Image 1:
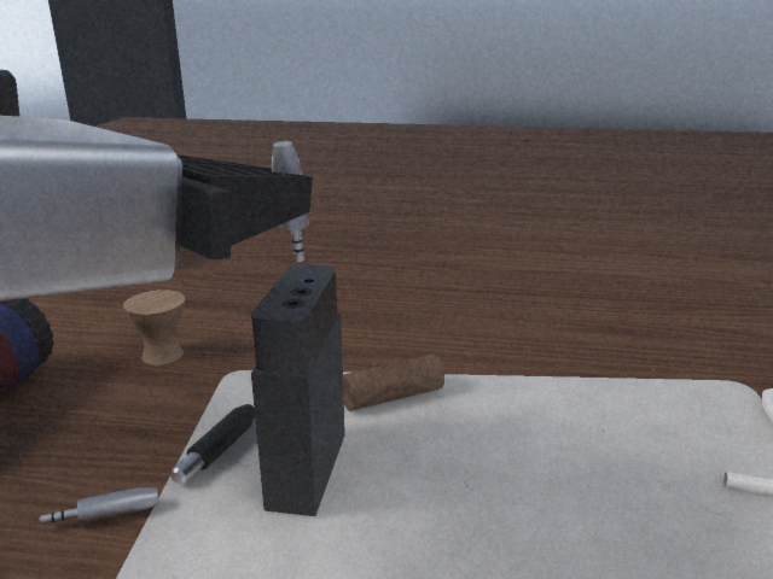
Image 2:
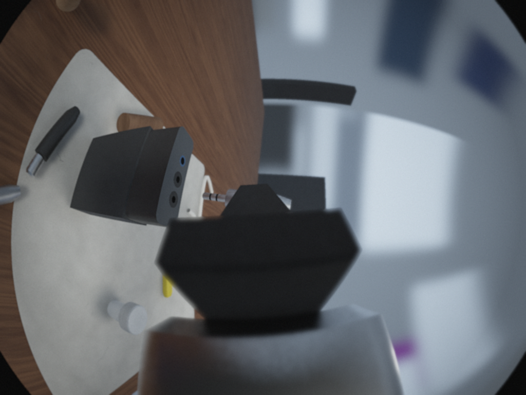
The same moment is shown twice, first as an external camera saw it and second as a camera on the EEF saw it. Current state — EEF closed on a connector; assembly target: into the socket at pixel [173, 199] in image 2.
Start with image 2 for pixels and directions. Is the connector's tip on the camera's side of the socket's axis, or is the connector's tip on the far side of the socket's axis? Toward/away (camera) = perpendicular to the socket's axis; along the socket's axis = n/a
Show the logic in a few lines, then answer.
Image 2: tip at (203, 195), socket at (173, 199)
Image 1: tip at (300, 260), socket at (293, 303)
Let g be the gap along the axis, d the offset away from image 2's camera, and s the offset downward in image 2
s ≈ -2.9 mm
In image 2 it looks 14.9 mm out along the axis: 0.84 g + 0.54 d + 0.01 s = 14.9
In image 1 it looks 3.5 mm across the axis (right is positive): 1.0 d - 0.03 s = 3.5
Solving: g = 15.6 mm, d = 3.4 mm
Answer: Far side

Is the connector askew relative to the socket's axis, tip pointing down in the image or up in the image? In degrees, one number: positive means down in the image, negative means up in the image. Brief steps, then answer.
Tip at (203, 195)
30 mm back along its center line: (261, 203)
If it were straight, that would be at (262, 198)
The difference has a component of 4.6 px down in the image
At about 2.16 px/mm, that's 4.6 / 2.16 = 2.1 mm
Its back end leans asin(2.1 / 30) = 4° that way, so its tip points up in the image
Answer: -4

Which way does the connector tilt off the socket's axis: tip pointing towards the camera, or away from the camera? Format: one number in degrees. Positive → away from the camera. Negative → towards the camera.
5
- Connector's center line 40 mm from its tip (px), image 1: (284, 153)
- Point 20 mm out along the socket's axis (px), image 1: (290, 252)
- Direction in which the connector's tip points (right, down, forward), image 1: [0.08, 0.88, 0.46]
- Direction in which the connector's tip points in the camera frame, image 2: [-0.98, -0.12, 0.18]
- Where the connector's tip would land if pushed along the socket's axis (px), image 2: (177, 194)
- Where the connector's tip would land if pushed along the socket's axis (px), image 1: (302, 300)
